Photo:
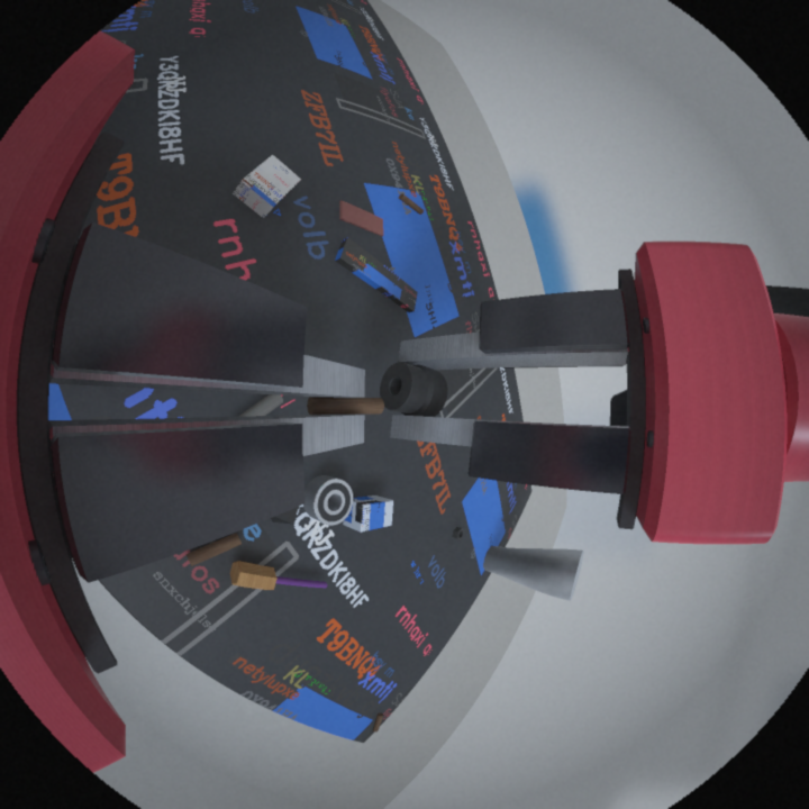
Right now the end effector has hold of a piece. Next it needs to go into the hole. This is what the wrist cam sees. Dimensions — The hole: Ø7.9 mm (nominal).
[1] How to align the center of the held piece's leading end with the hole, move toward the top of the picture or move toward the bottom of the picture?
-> Up
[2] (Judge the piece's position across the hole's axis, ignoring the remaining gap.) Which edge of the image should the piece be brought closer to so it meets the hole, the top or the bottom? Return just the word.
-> top
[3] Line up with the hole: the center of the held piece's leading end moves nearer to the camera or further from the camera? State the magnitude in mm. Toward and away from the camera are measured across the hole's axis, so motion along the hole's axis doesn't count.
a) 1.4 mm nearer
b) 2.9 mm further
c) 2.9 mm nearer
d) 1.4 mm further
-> b
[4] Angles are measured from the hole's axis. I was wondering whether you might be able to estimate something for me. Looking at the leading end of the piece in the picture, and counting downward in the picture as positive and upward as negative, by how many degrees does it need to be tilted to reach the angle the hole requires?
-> +8°
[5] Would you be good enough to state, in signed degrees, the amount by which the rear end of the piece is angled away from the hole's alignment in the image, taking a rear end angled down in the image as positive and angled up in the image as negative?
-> +8°
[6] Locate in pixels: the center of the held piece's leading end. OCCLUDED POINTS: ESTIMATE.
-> [379, 405]
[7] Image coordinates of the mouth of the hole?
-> [394, 385]
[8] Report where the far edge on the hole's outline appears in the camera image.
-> [389, 385]
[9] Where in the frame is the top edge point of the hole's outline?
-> [396, 377]
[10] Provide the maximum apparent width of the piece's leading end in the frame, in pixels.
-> 16 px
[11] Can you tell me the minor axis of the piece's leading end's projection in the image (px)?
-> 10 px
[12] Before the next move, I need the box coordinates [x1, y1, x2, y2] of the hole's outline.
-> [389, 377, 400, 394]
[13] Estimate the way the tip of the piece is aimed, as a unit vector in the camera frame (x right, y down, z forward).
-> [0.74, 0.00, 0.68]
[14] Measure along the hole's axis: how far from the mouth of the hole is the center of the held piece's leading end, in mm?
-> 8.7 mm
